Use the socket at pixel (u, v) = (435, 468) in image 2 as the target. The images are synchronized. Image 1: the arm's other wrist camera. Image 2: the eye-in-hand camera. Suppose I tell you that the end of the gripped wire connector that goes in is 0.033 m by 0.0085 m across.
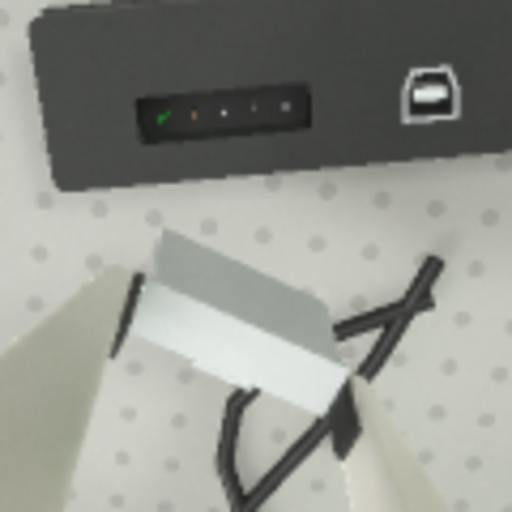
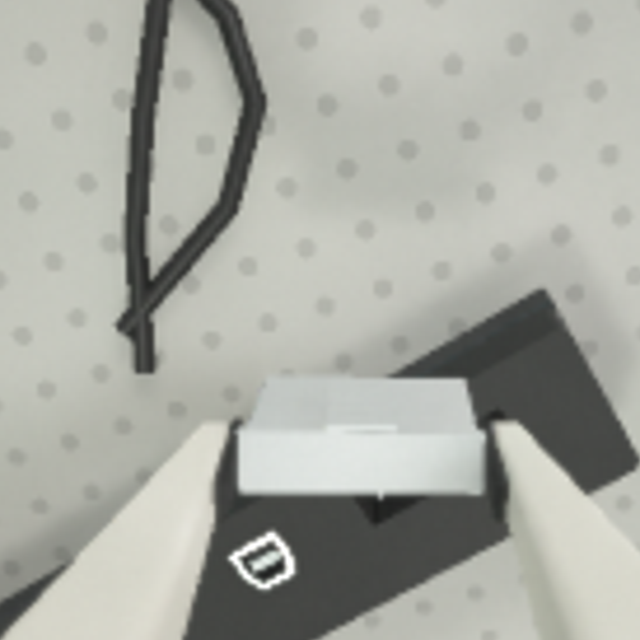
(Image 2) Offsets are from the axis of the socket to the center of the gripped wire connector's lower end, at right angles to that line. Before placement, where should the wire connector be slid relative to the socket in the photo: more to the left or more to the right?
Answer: It should be slid more to the right.
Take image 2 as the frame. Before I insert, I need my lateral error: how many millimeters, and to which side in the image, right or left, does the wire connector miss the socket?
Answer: 11.4 mm, left
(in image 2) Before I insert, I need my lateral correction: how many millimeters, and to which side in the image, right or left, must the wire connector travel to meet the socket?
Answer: 11.4 mm, right
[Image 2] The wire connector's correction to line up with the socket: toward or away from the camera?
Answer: Away
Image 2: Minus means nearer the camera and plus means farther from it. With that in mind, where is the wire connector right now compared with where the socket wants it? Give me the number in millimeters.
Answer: -23.9 mm
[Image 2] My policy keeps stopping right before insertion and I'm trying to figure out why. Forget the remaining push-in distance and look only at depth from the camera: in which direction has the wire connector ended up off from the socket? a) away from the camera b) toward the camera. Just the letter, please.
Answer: b
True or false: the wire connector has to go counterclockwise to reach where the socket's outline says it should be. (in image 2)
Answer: True.
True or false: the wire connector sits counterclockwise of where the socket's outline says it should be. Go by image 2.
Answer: False.
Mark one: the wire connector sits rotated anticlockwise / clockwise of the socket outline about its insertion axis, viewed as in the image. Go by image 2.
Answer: clockwise
